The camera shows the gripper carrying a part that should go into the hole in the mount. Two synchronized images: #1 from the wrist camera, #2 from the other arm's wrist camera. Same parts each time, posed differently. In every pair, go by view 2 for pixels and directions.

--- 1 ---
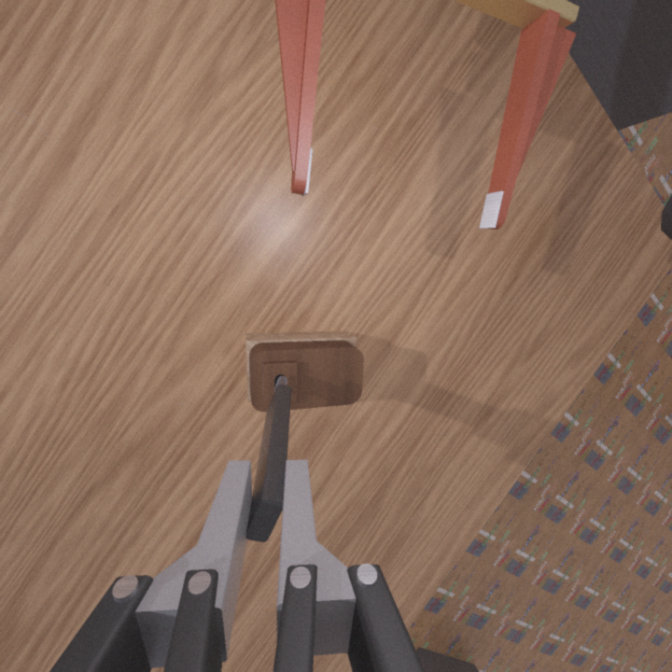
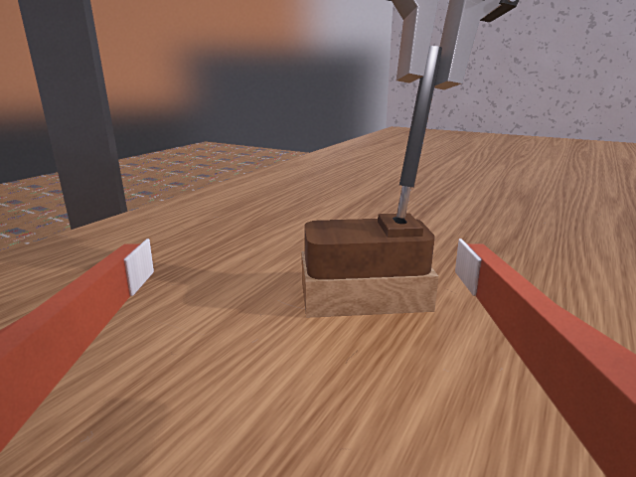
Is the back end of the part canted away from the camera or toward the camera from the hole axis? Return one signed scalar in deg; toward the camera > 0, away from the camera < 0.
-13.1

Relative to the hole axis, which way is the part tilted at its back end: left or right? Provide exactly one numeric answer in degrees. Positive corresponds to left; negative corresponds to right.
-6.9

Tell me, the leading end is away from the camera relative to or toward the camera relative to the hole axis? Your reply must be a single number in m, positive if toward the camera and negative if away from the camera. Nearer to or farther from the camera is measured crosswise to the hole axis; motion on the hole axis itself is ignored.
+0.0014

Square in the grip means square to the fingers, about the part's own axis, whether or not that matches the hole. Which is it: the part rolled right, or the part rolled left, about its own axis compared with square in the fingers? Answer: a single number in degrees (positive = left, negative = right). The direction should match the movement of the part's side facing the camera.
+19.1

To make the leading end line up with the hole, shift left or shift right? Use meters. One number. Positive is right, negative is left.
-0.0003
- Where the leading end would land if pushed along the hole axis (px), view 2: (400, 221)

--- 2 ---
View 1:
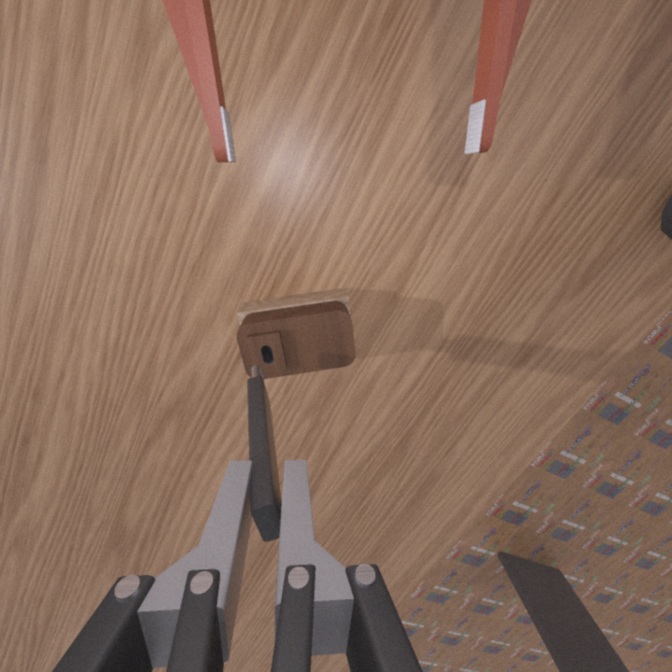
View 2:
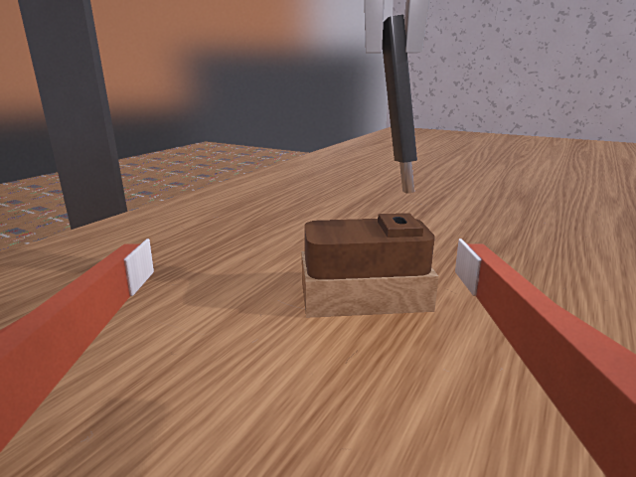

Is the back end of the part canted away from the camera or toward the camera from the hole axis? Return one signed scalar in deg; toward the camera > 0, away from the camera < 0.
-5.2

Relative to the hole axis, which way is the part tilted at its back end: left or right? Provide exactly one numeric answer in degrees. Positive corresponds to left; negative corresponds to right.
+10.0

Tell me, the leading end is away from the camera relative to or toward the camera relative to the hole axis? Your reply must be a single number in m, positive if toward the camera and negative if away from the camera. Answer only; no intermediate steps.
-0.0034

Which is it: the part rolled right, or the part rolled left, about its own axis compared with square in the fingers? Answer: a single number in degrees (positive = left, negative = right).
-11.7

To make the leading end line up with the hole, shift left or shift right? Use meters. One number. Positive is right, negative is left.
-0.0033
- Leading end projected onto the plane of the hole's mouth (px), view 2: (406, 218)
